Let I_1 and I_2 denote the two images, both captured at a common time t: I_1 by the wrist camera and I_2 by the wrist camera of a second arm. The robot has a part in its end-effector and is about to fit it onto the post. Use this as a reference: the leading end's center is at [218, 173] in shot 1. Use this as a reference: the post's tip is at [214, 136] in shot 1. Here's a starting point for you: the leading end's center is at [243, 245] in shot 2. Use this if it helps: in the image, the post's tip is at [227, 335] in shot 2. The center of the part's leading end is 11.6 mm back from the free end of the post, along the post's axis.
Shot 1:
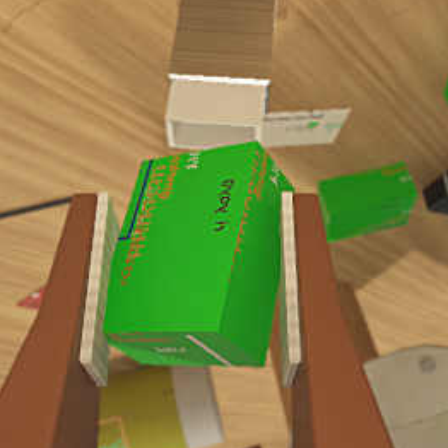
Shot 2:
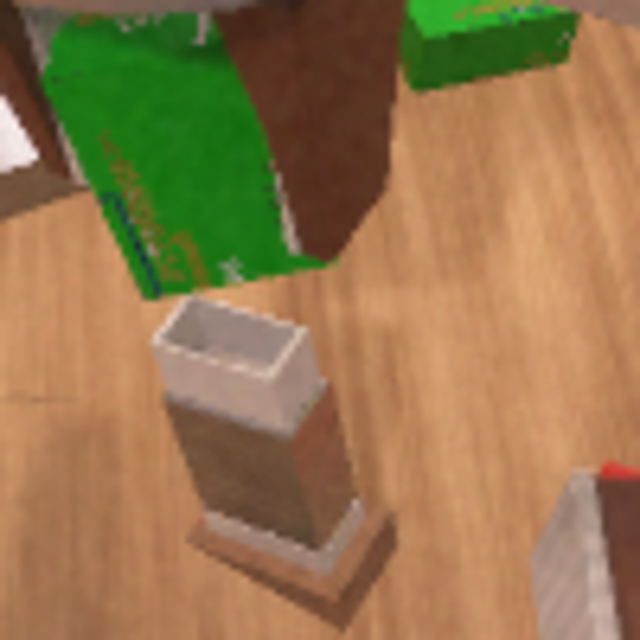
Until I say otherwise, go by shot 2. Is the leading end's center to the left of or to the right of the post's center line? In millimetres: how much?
Right, 5.0 mm

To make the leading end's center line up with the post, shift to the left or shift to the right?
Left

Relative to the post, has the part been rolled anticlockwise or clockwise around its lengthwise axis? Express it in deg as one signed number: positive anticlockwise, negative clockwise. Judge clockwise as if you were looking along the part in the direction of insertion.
29

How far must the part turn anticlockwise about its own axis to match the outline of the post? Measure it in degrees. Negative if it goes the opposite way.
-29

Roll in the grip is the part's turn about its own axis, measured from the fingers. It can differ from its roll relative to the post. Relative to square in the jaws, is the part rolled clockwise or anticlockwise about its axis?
Anticlockwise

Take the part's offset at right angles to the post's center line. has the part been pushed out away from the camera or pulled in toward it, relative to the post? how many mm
pushed out away from the camera, 2.3 mm

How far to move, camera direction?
2.3 mm toward the camera.

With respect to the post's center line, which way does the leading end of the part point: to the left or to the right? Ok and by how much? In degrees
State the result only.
Right, 4°

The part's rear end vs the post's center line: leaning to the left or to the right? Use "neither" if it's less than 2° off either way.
Left

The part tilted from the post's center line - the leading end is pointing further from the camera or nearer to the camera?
Nearer

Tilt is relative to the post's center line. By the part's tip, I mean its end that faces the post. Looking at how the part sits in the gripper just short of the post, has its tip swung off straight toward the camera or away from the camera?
Its tip has swung 4° toward the camera.
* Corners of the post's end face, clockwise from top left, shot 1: [165, 118], [262, 125], [260, 153], [169, 146]
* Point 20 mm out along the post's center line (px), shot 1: [203, 227]
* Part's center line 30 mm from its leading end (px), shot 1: [180, 332]
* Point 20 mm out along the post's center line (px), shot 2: [190, 217]
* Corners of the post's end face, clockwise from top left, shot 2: [187, 292], [308, 328], [271, 380], [149, 341]
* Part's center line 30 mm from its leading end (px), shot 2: [161, 42]
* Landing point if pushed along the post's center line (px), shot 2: [262, 311]
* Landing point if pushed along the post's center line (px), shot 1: [224, 121]

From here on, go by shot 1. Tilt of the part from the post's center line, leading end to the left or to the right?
Right

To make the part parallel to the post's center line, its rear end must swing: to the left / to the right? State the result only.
Right

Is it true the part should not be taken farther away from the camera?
No
